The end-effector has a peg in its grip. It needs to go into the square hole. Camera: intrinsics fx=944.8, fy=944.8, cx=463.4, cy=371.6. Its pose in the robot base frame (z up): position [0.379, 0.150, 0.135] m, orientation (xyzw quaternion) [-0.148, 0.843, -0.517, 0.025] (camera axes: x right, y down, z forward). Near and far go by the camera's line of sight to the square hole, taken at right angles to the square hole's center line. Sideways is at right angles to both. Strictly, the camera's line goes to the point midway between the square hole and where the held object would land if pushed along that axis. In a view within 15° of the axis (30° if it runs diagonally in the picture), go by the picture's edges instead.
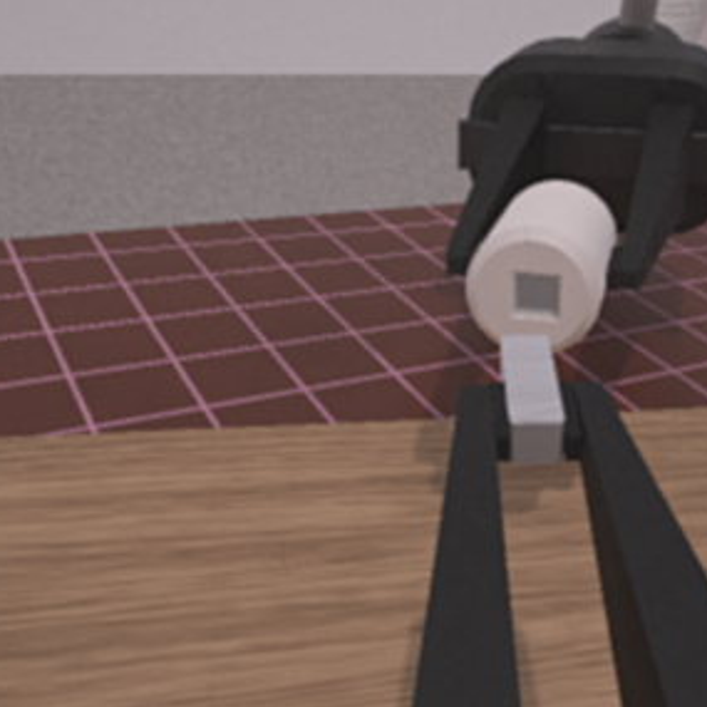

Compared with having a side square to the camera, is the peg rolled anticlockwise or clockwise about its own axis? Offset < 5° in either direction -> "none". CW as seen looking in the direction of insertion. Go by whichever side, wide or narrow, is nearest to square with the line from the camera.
Clockwise
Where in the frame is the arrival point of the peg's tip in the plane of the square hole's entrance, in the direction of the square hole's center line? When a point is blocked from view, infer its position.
(547, 297)
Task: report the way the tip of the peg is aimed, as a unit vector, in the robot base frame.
[0.29, -0.96, 0.03]
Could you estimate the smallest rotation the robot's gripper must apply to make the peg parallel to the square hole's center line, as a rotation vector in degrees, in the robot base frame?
[3, 0, -14]
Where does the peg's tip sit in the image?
(523, 354)
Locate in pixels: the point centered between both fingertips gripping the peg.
(529, 393)
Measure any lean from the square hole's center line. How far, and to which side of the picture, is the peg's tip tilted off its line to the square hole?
15° to the left
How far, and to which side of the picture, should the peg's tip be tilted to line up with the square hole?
15° to the right
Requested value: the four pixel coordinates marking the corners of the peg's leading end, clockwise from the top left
(500, 334), (547, 333), (545, 374), (500, 375)
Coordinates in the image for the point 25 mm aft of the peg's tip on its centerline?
(535, 439)
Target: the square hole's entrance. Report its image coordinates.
(535, 296)
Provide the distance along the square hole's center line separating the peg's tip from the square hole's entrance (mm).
27.2 mm
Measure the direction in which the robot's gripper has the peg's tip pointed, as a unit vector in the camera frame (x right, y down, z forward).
[-0.02, -0.50, 0.87]
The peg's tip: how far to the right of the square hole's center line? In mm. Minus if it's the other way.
+2.1
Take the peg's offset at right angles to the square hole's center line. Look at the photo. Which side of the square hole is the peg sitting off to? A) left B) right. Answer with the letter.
B
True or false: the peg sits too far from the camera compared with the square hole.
False
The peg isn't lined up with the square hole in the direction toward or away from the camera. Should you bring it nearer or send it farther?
Farther
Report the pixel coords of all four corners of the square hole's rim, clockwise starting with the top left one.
(514, 273), (559, 276), (557, 319), (512, 315)
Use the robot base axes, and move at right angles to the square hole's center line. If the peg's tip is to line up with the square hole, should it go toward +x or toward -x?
+x
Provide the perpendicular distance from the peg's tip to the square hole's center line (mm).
2.3 mm
